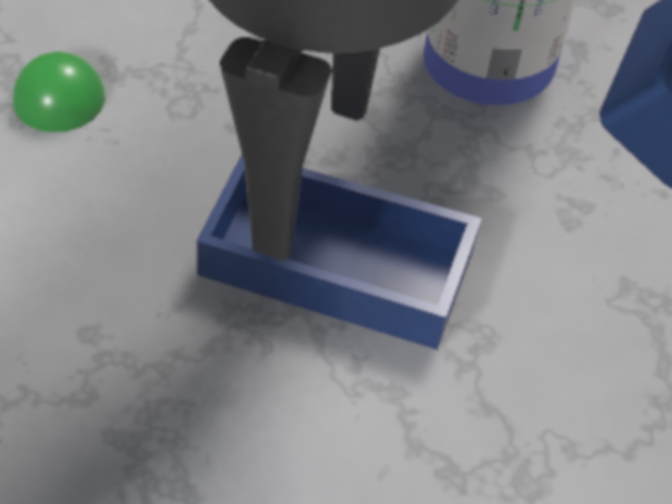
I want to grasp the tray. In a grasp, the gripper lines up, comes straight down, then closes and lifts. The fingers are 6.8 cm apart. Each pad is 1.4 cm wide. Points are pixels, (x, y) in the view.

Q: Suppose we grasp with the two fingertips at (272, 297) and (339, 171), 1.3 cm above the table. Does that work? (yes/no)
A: yes
